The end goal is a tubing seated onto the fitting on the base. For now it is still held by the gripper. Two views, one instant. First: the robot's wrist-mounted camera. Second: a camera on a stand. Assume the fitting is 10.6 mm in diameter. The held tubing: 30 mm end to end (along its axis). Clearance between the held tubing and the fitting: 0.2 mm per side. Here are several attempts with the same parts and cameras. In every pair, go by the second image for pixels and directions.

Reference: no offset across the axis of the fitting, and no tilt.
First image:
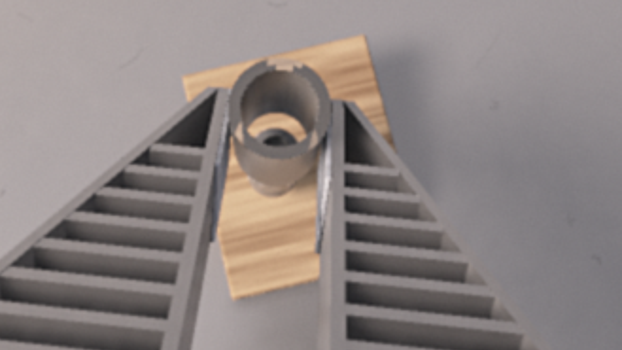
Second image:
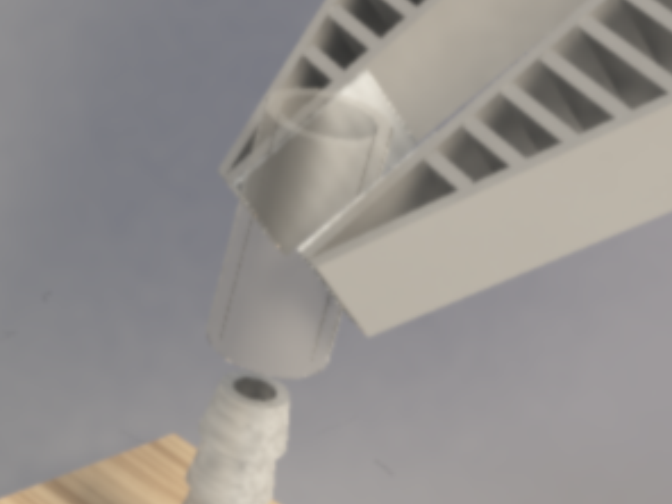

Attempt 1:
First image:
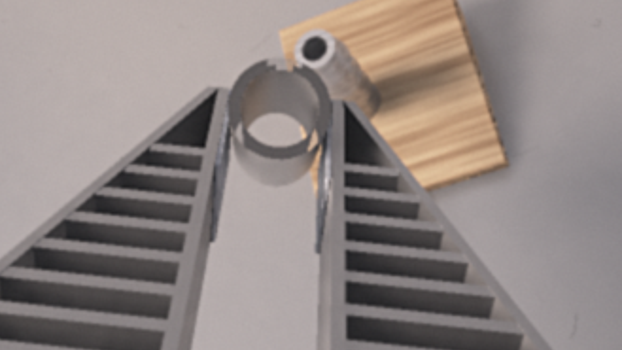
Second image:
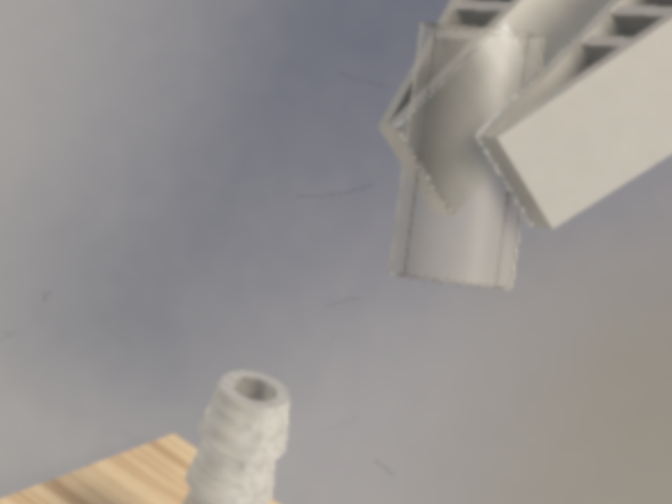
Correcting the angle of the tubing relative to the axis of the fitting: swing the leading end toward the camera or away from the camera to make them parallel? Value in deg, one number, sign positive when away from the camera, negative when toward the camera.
24
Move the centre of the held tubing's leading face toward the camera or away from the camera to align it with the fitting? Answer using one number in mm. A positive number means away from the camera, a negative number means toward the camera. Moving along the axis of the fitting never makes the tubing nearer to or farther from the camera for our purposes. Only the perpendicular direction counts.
-15
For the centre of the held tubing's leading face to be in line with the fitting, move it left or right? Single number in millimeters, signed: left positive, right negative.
18
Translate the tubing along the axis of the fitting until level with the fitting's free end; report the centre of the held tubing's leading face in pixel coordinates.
[421, 373]
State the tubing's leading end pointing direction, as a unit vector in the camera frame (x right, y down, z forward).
[-0.12, 0.99, 0.05]
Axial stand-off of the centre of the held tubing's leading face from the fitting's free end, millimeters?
13 mm

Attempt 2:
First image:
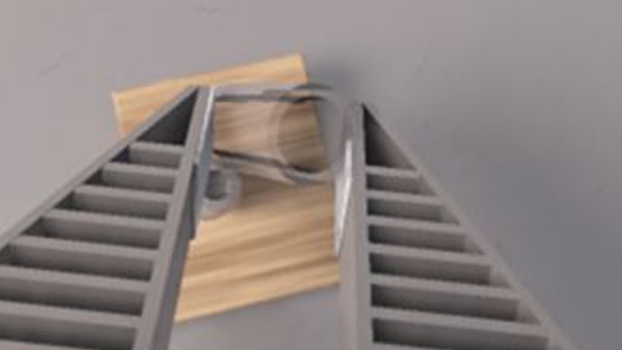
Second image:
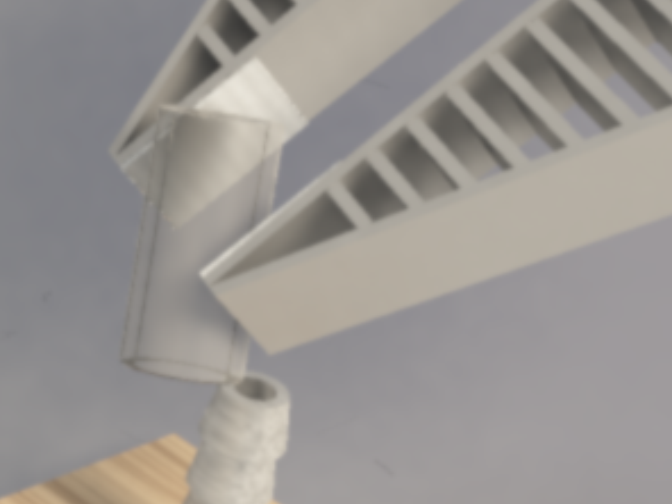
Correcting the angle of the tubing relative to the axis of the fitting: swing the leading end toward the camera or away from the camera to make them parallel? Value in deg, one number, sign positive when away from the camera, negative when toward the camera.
20
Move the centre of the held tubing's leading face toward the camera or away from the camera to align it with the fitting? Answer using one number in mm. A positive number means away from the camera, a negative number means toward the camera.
5
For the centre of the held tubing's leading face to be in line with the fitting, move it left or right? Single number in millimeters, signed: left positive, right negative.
-9
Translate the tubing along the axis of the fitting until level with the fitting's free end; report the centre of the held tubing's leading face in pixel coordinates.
[175, 389]
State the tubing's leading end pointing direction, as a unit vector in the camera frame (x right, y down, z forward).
[-0.14, 0.98, 0.12]
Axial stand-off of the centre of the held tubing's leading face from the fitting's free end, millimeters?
3 mm
